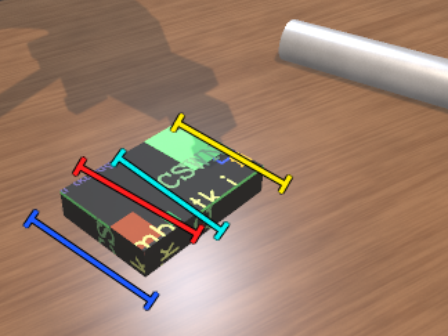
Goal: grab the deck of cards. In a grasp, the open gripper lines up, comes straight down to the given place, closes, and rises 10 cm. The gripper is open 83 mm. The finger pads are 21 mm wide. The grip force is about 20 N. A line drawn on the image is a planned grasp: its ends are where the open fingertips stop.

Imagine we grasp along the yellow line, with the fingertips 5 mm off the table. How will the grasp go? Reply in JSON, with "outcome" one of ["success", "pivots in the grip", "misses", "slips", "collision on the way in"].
{"outcome": "slips"}
